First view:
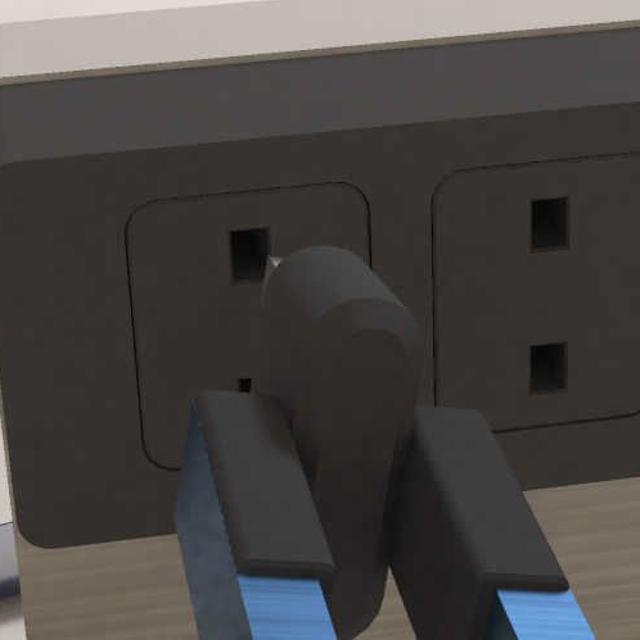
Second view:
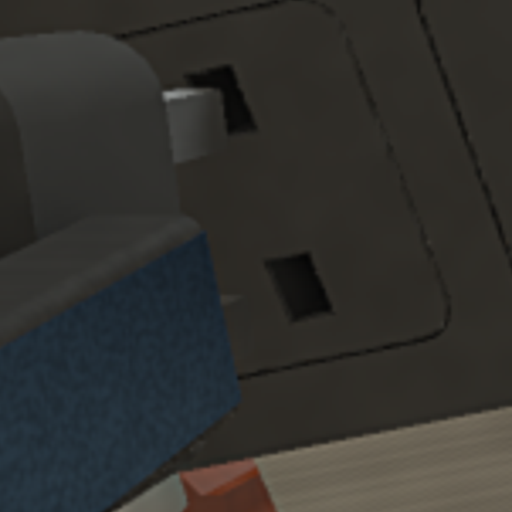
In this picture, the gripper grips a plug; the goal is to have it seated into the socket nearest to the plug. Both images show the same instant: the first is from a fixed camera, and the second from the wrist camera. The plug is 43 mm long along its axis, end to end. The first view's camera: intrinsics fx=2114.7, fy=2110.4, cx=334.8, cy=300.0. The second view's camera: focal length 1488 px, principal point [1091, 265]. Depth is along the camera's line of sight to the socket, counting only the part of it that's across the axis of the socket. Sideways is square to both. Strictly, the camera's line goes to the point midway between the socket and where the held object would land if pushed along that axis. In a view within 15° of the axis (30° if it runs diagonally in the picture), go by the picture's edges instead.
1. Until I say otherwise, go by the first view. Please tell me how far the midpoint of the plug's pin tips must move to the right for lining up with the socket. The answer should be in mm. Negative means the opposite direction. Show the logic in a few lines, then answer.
Leading end at [266, 358], socket at [254, 330]
Gap along the axis ≈ 8.8 mm
Pushed straight in, it lands at [257, 330]
Its miss has a component of 2.6 px to the right
Scale that way ≈ 7.42 px/mm
Offset = 2.6 / 7.42 = 0.4 mm
Final answer: -0.4
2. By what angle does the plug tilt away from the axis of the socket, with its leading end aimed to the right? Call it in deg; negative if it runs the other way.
-6
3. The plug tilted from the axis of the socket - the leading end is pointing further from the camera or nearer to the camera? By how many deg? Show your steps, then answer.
If it were straight, the plug would be seen about 28° from end-on
It's seen about 23° from end-on
Its back end leans 28 - 23 = 5° nearer to the camera, so its leading end points further from the camera
Final answer: 5° further
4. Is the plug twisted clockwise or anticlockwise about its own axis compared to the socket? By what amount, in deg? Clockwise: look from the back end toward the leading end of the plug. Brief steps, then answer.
Across its leading end, its midline runs from [252, 358] to [281, 359]
Matched to the socket, that would run from [251, 361] to [281, 356]
So it's rolled about 12° clockwise
Final answer: 12° clockwise
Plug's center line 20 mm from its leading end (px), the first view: [302, 412]
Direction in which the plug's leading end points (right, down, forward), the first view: [-0.25, -0.30, 0.92]
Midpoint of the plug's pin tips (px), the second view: [221, 221]
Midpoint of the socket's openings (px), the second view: [261, 197]
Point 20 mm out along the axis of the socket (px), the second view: [155, 257]
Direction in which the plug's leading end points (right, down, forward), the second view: [-0.05, -0.22, 0.97]
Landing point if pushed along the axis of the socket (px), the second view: [264, 197]
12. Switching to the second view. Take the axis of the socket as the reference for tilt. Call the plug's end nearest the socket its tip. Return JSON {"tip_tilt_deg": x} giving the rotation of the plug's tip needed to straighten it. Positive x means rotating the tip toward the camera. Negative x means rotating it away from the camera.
{"tip_tilt_deg": 6}
